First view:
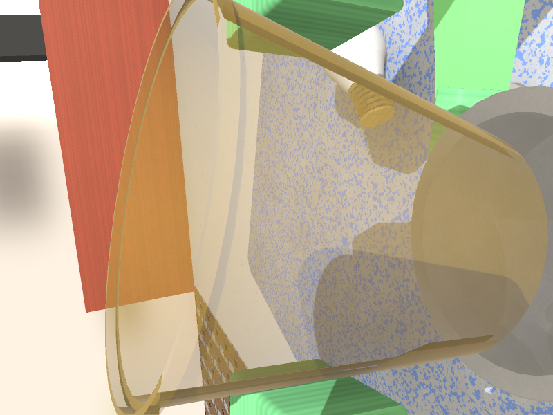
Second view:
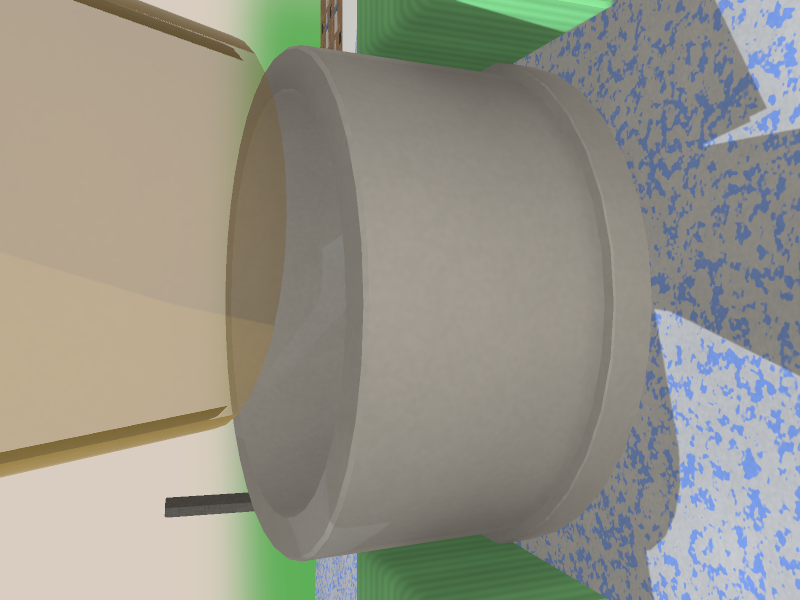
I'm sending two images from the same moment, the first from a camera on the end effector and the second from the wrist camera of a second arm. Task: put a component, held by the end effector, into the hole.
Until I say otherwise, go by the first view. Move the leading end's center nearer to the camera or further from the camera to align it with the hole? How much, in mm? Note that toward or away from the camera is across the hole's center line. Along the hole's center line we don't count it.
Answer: 8.6 mm nearer
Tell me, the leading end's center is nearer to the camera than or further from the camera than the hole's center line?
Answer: Further
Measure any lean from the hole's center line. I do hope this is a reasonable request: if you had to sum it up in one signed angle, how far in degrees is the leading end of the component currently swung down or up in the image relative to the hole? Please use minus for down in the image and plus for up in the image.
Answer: -9°
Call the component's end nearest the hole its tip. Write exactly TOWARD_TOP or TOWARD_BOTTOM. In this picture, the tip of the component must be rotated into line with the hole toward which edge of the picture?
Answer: TOWARD_TOP
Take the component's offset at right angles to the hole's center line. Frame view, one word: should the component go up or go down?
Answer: down
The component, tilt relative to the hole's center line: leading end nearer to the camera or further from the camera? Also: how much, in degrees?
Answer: 2 deg further
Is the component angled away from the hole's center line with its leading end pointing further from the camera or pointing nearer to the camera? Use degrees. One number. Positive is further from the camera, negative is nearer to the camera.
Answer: +2
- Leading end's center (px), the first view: [446, 241]
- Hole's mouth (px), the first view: [507, 242]
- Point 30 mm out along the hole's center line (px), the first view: [381, 248]
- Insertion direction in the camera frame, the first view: [0.91, -0.01, 0.41]
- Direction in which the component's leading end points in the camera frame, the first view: [0.89, 0.15, 0.43]
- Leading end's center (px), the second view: [205, 234]
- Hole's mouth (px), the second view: [273, 303]
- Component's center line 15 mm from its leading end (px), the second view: [71, 226]
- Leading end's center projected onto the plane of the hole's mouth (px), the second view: [268, 237]
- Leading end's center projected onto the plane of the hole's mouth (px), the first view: [474, 239]
